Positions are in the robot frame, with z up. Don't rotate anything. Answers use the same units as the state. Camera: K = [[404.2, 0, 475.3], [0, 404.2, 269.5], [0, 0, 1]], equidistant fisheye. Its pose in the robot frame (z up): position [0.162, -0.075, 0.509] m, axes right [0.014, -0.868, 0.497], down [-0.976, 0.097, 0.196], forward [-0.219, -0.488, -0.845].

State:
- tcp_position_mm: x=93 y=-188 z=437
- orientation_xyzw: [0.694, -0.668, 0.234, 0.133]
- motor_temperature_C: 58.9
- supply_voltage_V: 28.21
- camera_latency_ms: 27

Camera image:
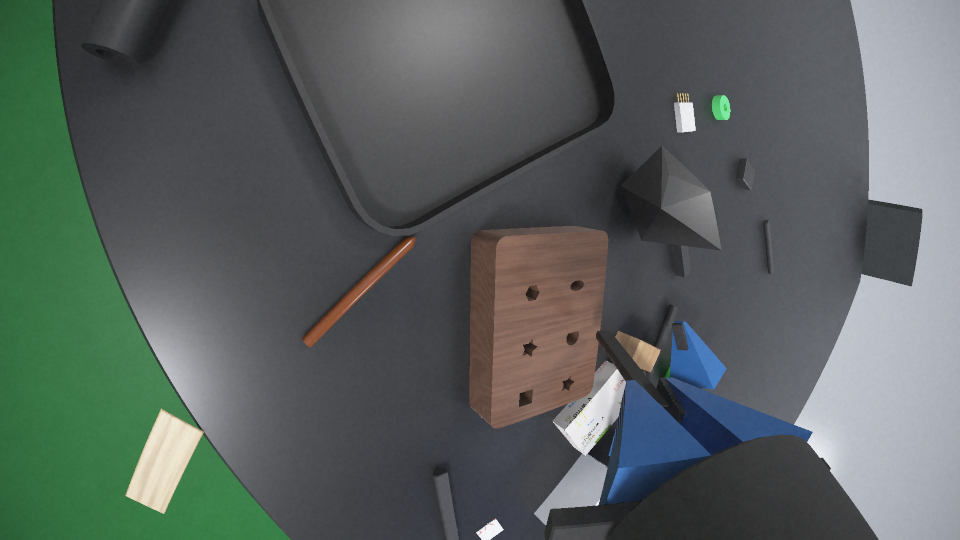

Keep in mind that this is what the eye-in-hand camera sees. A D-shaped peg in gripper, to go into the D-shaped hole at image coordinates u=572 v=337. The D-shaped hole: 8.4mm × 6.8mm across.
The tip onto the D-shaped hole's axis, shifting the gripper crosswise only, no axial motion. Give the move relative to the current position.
x=-2 y=11 z=0
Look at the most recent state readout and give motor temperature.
58.9 C
